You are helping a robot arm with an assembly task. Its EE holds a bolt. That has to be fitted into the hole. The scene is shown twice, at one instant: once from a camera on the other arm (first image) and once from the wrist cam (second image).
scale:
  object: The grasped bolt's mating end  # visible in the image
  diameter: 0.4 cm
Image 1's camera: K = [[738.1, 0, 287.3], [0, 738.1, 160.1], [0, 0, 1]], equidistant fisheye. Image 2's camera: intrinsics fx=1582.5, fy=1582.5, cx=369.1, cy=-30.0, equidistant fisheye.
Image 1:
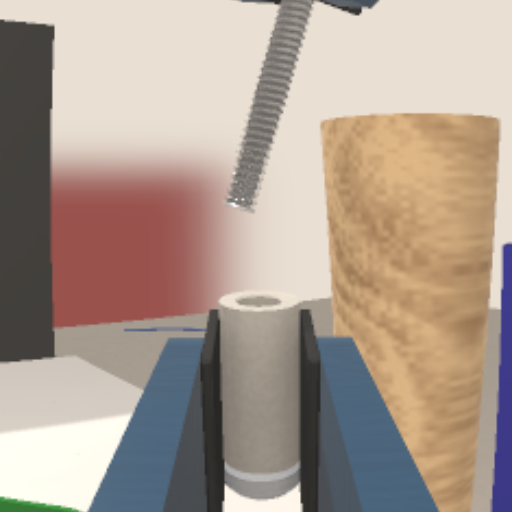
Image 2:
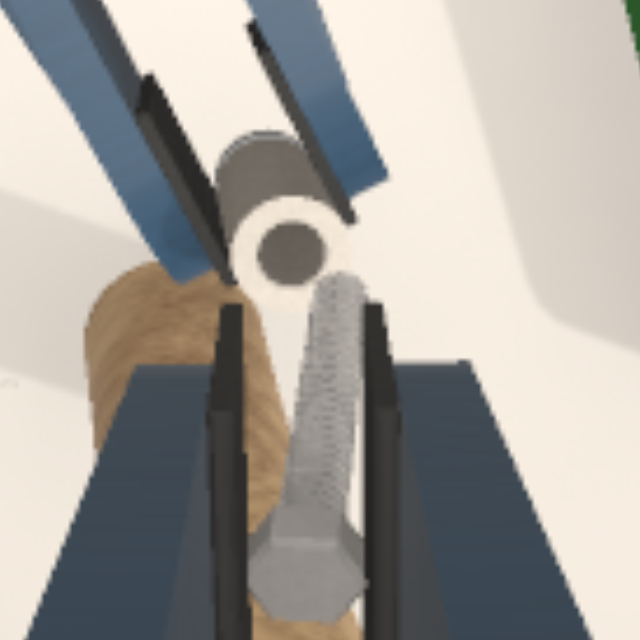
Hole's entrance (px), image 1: (259, 300)
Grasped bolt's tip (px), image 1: (238, 209)
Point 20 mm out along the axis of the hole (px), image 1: (257, 123)
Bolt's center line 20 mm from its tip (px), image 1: (286, 41)
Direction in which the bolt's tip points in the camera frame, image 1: [-0.27, 0.96, -0.07]
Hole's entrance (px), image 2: (291, 255)
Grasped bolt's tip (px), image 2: (341, 294)
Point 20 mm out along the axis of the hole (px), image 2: (323, 346)
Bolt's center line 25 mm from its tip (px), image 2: (310, 526)
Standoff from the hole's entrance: 10.4 mm
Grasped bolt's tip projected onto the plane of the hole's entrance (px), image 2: (323, 250)
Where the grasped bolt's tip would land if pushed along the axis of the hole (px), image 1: (239, 298)
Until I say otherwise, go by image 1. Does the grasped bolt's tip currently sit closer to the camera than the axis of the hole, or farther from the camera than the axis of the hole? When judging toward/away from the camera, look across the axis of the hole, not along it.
Farther
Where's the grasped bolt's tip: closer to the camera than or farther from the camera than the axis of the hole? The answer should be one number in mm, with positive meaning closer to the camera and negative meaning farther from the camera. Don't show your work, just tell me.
-0.9
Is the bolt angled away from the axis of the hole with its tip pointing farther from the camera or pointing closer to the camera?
Closer
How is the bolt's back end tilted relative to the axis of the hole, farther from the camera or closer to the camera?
Farther
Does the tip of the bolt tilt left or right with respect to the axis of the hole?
Left
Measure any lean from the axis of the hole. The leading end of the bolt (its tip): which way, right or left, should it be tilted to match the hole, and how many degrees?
Right, 16.3°
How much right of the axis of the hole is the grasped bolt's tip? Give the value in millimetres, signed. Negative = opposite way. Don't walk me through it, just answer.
-2.3
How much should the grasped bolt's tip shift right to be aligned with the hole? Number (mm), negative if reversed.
2.3
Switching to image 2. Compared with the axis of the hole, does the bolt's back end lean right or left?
Left
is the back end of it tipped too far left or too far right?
left
